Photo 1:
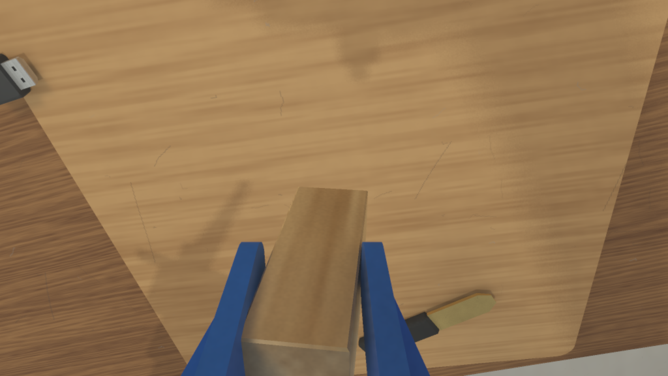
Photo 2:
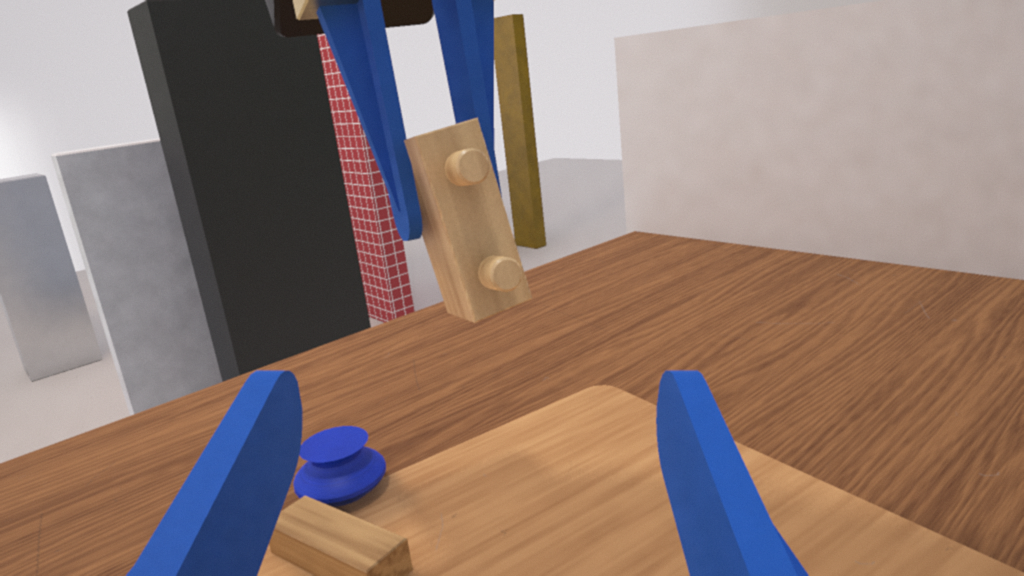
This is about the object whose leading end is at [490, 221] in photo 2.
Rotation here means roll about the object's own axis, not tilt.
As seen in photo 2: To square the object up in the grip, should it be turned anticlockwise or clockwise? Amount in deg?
Clockwise, 7°
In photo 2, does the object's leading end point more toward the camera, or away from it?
Toward
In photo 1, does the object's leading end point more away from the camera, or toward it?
Away
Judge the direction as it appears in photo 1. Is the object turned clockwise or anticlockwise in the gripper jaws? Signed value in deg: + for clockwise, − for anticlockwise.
7
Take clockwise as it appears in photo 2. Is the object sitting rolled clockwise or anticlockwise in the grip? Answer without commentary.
Anticlockwise
